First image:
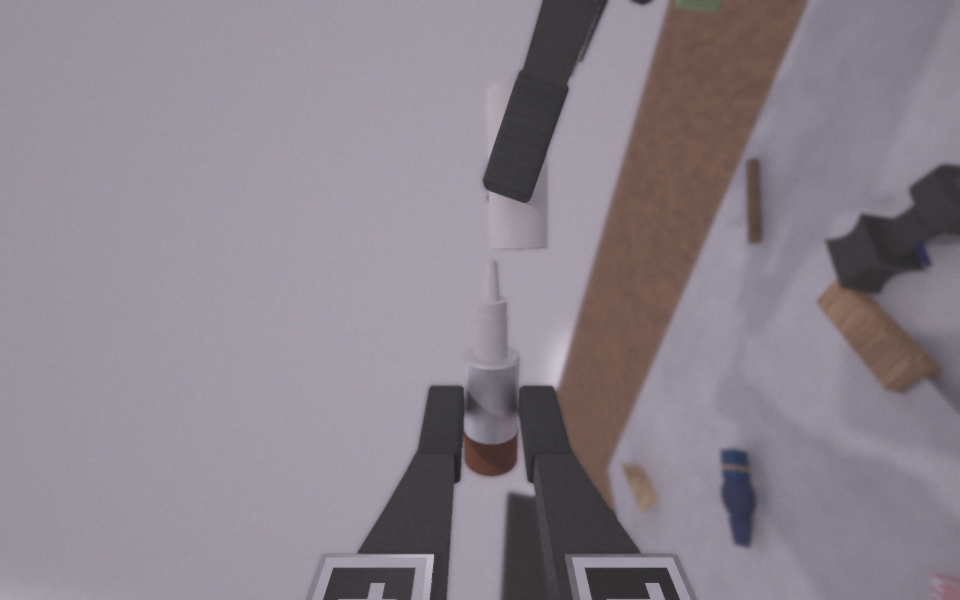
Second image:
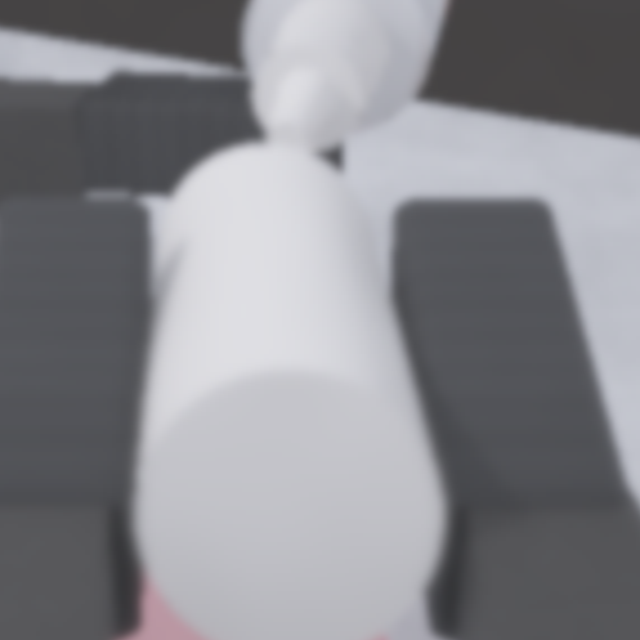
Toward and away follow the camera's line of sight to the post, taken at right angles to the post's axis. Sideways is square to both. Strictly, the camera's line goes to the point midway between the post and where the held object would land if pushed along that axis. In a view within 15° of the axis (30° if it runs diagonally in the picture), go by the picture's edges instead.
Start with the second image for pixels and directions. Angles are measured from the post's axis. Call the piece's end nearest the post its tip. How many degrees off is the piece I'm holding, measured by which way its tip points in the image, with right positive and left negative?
-9.4°
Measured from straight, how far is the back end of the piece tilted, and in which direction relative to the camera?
6.3°, toward the camera
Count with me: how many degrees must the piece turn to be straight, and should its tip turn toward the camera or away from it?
6.3 degrees, toward the camera.
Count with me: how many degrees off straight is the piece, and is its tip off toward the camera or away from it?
6.3 degrees, away from the camera.
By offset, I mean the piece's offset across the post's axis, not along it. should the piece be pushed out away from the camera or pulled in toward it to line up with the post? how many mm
pulled in toward the camera, 6 mm
